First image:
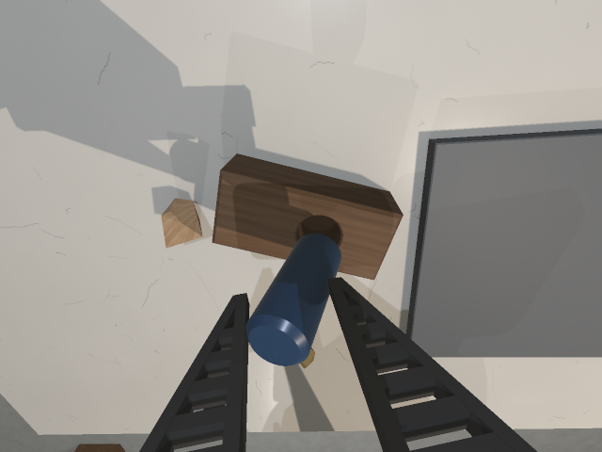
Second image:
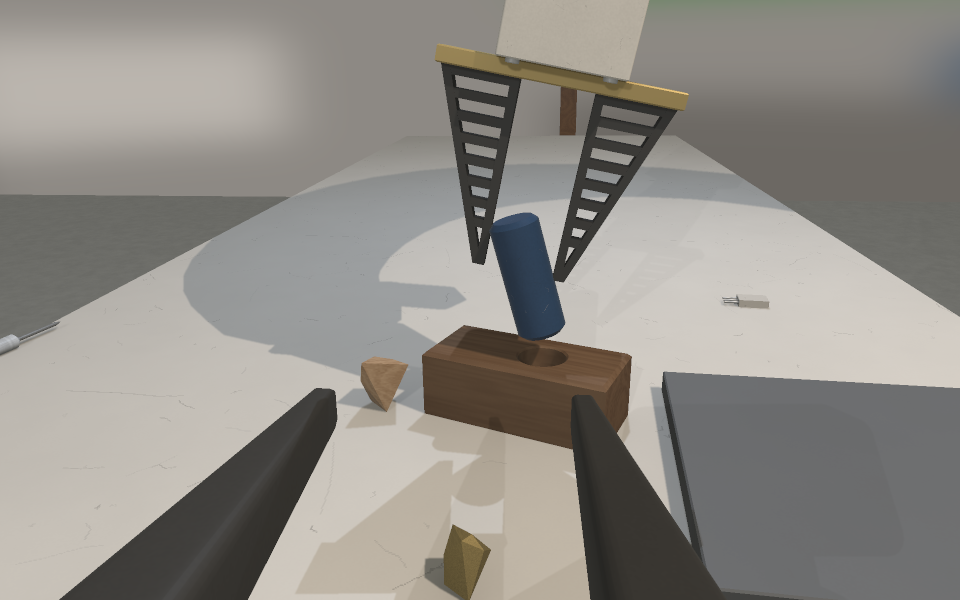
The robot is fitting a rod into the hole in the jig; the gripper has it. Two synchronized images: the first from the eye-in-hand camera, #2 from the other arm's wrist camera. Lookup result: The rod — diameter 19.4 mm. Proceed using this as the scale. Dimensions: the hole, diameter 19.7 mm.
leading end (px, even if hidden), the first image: (319, 251)
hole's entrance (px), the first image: (318, 236)
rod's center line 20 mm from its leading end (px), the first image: (304, 282)
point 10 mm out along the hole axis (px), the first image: (318, 248)
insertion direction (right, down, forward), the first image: [0.06, -0.45, 0.89]
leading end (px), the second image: (542, 332)
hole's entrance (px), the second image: (542, 355)
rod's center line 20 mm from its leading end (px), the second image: (530, 286)
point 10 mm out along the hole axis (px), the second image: (542, 333)
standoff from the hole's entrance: 11 mm
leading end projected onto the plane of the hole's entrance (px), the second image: (542, 357)
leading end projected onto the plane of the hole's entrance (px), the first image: (319, 238)
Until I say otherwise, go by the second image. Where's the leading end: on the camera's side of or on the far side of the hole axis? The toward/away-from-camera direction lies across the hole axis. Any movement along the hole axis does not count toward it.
camera's side
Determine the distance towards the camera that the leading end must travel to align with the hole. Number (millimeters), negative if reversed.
-1
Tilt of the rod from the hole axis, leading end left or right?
right
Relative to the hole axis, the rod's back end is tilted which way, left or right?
left
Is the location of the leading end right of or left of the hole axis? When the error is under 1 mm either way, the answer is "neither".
neither
